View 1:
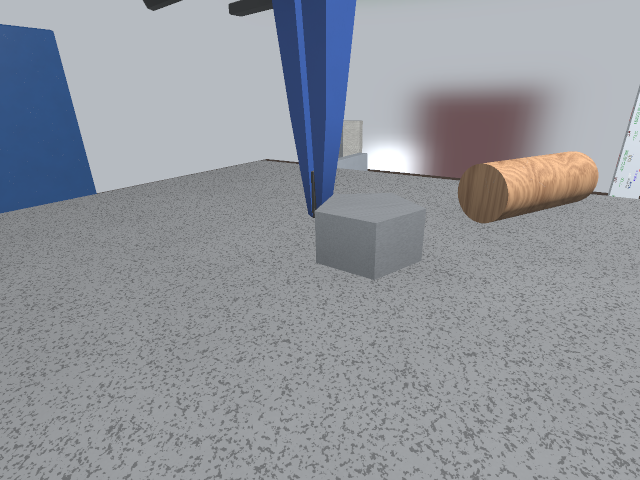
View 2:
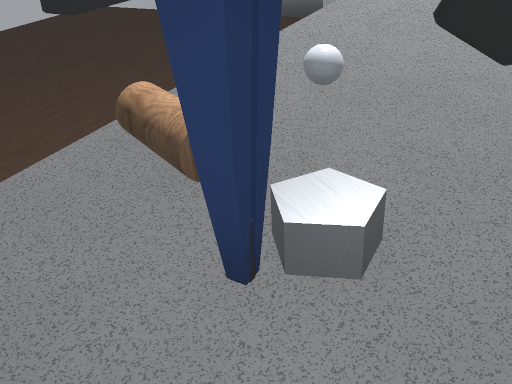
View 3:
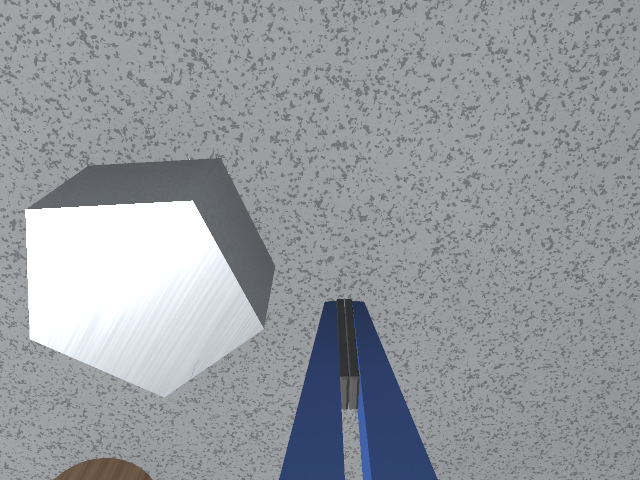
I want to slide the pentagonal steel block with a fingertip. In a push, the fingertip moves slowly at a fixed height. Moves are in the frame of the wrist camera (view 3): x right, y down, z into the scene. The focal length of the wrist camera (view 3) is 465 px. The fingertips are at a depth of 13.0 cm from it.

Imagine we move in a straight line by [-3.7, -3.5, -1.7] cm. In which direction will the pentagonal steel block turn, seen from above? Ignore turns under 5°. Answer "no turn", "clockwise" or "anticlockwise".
anticlockwise
